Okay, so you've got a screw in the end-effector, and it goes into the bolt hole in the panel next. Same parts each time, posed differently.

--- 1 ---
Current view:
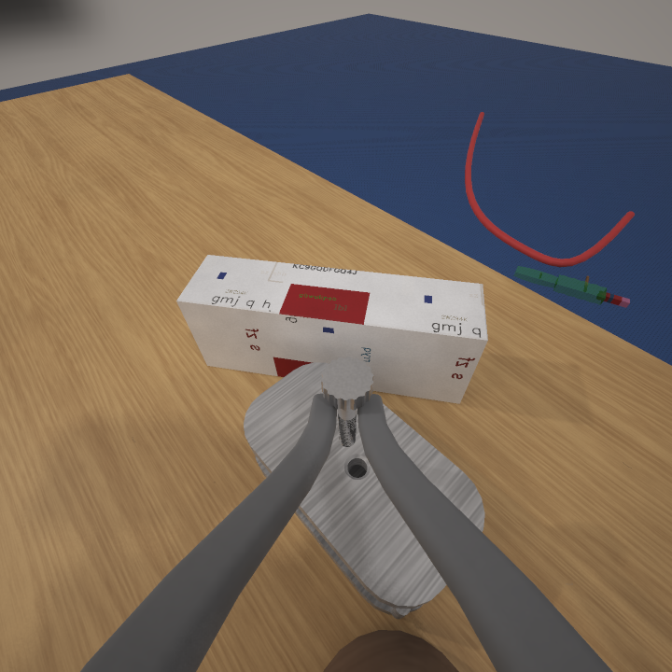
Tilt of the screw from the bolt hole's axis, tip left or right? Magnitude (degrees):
0°
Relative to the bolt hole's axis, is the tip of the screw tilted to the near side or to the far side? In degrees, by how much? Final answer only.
0°

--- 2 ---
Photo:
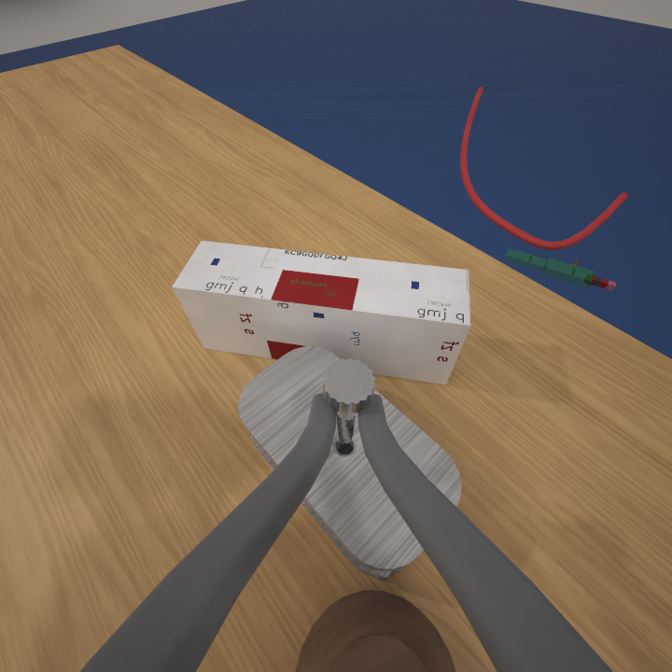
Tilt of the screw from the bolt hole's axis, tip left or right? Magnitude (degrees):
left, 2°
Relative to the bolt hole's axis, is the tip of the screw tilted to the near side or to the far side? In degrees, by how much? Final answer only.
0°

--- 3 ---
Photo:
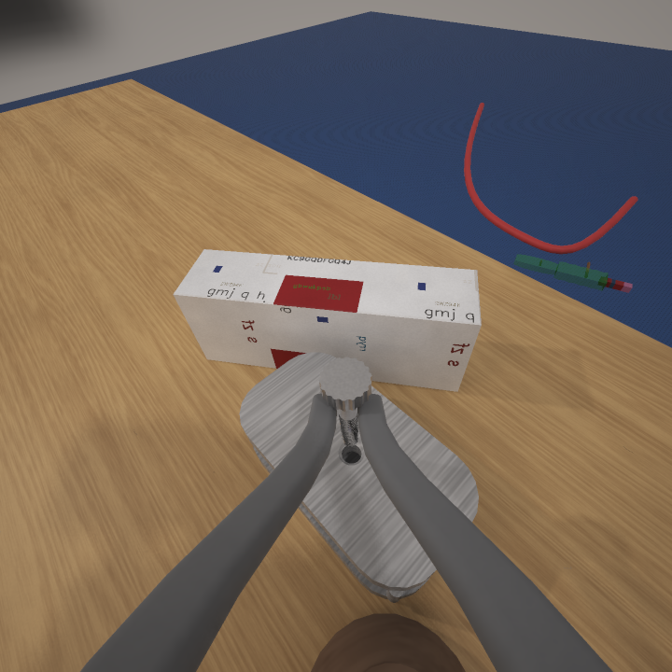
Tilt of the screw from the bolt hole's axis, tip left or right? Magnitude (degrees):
0°
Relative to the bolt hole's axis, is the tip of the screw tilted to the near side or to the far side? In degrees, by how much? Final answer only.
0°

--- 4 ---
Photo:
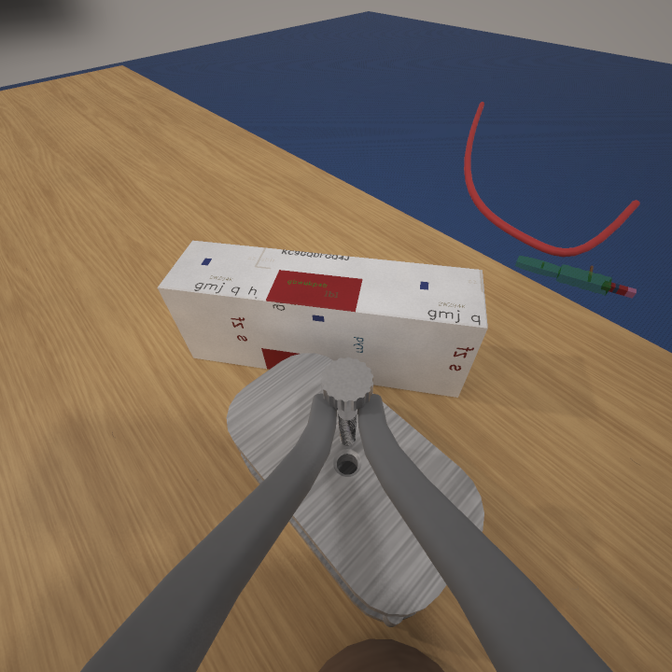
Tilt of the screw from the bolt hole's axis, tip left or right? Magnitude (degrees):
0°
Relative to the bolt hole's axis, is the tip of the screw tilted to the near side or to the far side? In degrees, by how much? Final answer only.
far side, 1°
